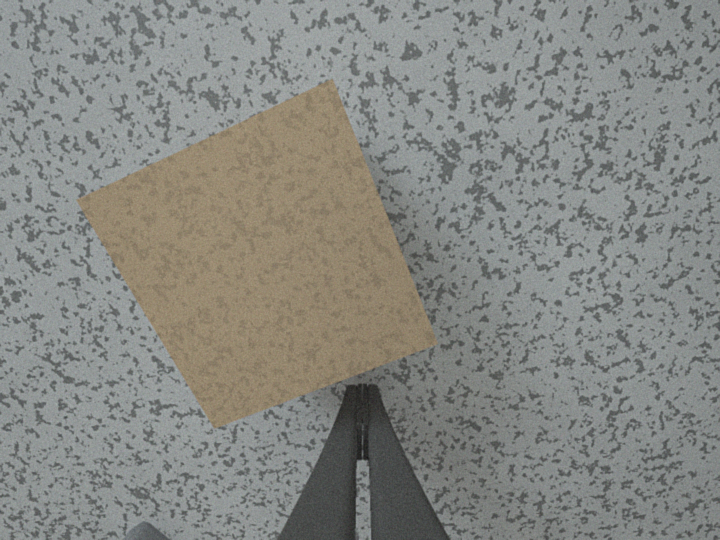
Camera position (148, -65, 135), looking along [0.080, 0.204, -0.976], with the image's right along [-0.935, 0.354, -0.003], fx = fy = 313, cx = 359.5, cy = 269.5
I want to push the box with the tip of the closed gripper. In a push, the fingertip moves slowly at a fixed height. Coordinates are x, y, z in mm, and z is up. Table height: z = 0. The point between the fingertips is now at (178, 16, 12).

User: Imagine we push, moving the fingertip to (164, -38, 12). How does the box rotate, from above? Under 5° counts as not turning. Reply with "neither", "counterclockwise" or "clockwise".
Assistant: counterclockwise

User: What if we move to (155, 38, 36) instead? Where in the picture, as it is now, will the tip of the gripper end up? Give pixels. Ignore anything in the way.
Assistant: (440, 467)

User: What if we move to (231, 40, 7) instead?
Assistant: (276, 467)
